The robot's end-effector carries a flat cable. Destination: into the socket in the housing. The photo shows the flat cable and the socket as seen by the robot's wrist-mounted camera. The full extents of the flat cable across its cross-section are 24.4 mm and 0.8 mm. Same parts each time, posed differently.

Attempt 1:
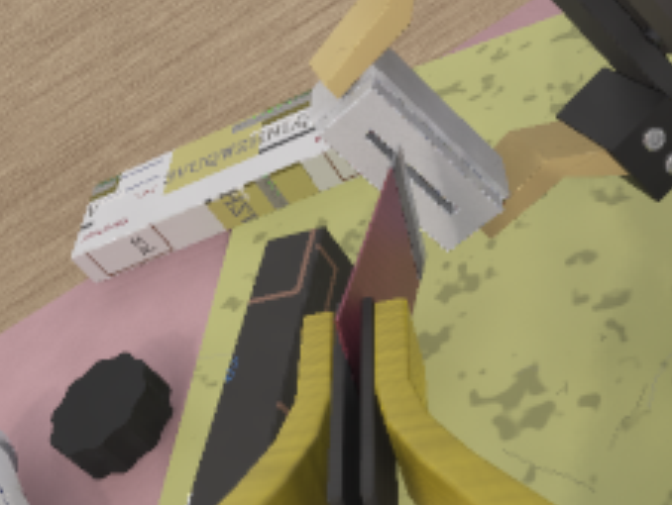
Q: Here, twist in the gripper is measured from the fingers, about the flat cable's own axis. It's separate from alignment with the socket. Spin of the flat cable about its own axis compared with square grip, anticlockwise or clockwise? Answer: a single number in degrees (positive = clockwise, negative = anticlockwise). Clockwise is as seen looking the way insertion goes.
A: +0.5

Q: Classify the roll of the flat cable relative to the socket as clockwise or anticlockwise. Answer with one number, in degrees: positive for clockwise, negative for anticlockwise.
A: +30.8

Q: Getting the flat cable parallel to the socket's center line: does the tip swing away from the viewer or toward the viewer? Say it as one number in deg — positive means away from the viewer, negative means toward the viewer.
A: -3.7

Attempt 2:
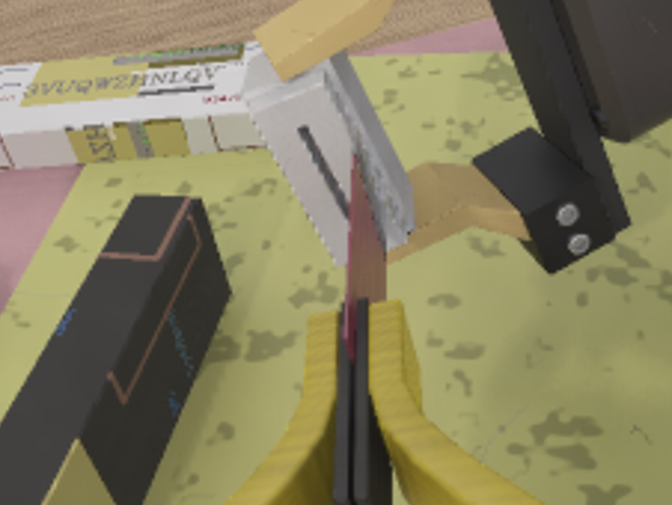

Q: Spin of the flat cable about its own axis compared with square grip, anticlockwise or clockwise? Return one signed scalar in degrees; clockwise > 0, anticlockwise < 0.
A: 0.0

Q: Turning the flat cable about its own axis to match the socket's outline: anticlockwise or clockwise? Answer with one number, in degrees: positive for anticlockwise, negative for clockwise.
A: +10.7

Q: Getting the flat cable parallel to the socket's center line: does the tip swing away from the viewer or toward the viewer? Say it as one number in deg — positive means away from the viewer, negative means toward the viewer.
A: +1.7

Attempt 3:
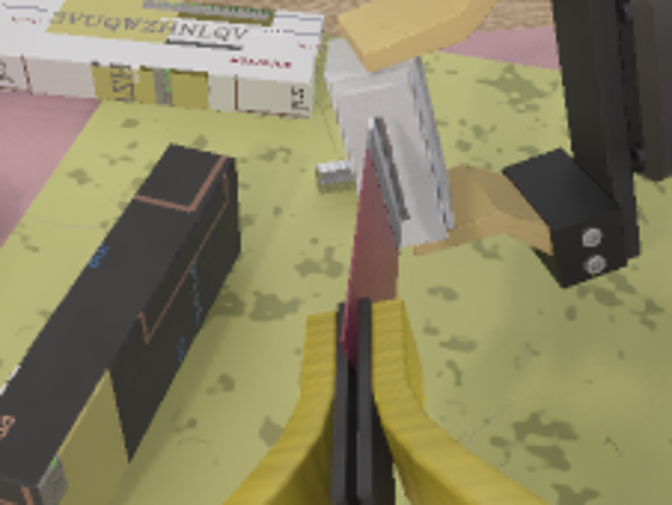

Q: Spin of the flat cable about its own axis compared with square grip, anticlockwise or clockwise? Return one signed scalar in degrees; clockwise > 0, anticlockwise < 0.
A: -0.1

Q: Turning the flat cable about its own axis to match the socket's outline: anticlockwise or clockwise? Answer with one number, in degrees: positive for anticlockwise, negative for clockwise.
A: 0.0

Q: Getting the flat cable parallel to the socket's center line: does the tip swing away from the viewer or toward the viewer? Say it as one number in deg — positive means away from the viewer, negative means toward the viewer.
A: +2.3

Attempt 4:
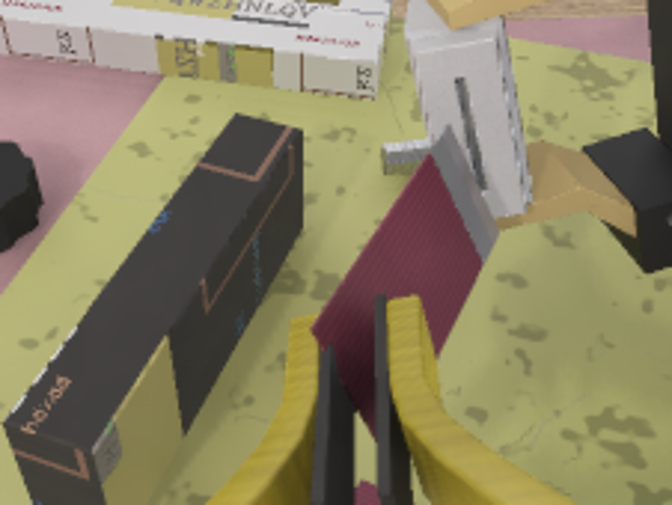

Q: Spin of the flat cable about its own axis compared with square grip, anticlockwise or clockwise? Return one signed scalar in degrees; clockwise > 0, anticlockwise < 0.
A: -13.0

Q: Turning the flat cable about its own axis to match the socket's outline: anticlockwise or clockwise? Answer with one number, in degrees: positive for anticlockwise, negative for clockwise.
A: -13.3

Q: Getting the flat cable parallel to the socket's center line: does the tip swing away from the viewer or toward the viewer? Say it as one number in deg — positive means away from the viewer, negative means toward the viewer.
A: +1.8

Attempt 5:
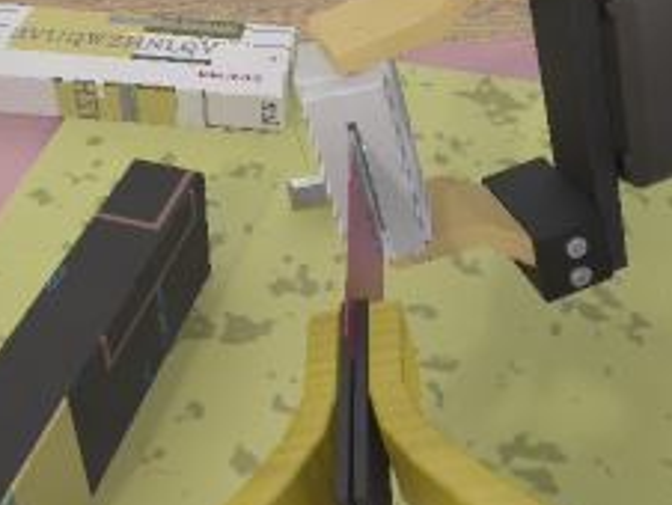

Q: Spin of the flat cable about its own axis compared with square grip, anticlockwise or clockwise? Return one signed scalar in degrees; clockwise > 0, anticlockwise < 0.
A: 0.0

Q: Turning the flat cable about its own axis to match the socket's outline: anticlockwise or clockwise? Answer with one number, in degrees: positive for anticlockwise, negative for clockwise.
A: 0.0

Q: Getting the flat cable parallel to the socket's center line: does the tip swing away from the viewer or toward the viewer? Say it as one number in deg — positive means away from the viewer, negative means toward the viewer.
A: 0.0

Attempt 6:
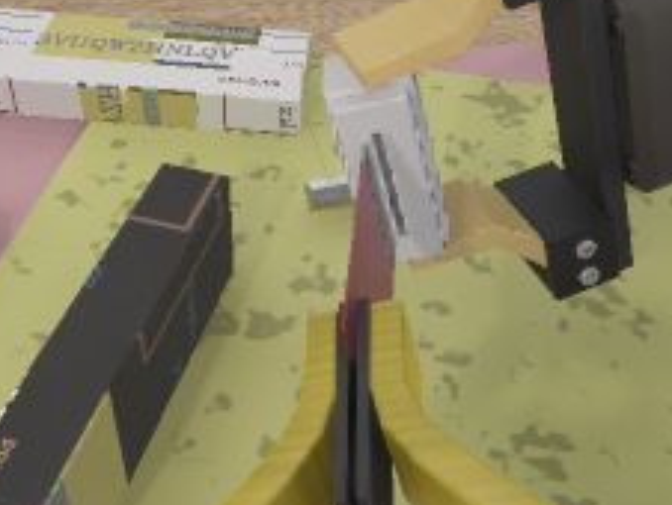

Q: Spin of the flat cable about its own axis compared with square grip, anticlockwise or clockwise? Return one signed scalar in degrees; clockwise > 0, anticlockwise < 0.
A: -0.2

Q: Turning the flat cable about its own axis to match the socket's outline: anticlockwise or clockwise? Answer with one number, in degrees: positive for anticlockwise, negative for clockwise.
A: -0.2

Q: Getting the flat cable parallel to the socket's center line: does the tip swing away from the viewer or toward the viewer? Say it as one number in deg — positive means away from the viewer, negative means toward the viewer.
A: -1.5
